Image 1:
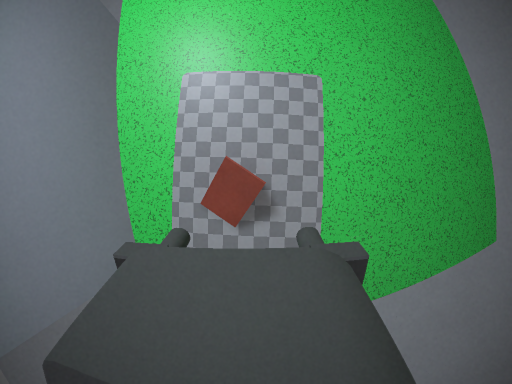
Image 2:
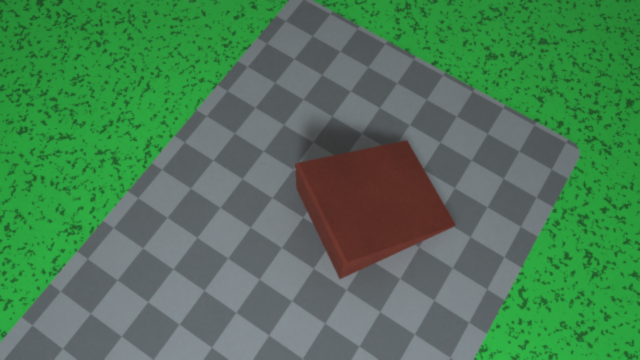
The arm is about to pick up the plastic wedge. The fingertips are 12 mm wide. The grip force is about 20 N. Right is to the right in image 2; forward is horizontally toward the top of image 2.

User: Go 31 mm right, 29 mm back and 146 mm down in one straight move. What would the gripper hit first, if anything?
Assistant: Nothing
